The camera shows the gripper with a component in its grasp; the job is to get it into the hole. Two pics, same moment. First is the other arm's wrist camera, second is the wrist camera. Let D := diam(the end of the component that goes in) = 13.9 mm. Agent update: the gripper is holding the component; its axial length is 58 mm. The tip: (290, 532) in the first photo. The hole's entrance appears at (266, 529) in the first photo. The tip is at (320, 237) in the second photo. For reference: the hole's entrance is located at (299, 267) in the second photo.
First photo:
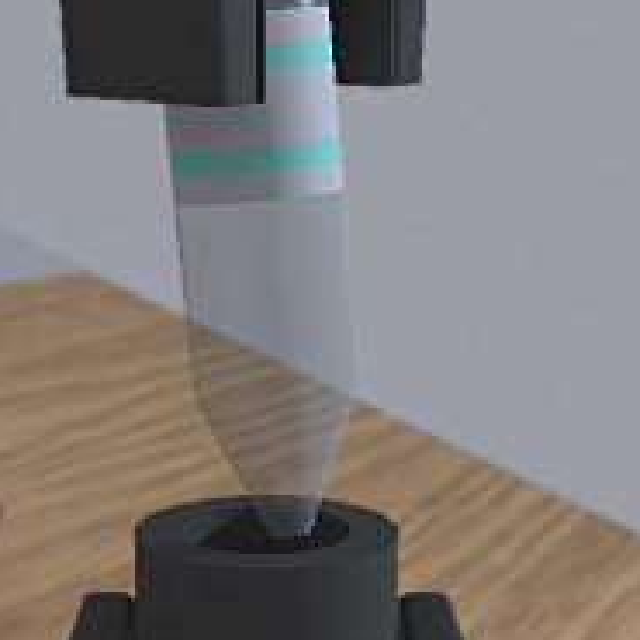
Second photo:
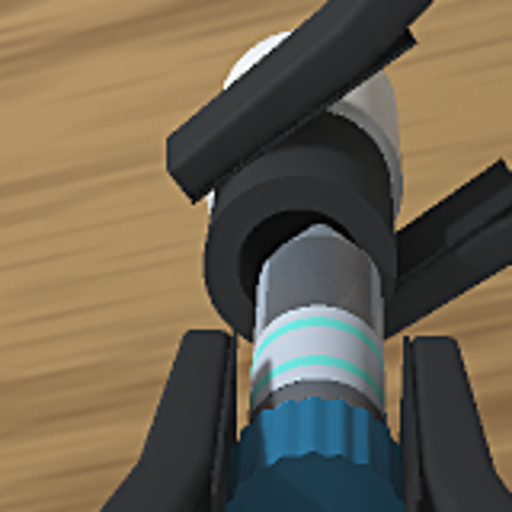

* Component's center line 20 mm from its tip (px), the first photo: (268, 299)
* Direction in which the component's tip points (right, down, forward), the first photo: [0.10, 0.96, 0.28]
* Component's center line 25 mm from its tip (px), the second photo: (318, 346)
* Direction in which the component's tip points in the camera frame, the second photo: [0.02, -0.52, 0.86]
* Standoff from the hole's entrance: 1.1 mm
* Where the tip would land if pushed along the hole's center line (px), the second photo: (320, 234)
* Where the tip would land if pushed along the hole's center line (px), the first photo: (290, 544)
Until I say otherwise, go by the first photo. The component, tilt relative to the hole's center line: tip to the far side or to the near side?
Near side
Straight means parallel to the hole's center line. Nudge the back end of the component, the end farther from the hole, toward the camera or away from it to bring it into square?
Toward the camera
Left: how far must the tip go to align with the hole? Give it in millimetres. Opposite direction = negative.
2.1
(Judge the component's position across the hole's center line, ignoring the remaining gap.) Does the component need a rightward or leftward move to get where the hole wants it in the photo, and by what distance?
Leftward, 2.1 mm
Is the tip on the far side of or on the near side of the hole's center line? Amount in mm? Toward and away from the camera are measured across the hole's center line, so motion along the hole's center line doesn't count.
4.6 mm to the near side
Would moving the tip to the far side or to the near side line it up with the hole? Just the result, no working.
Far side
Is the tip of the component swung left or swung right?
It's swung right.
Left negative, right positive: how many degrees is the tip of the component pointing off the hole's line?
5°
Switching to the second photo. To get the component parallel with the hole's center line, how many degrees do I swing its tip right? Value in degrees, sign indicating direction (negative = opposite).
0
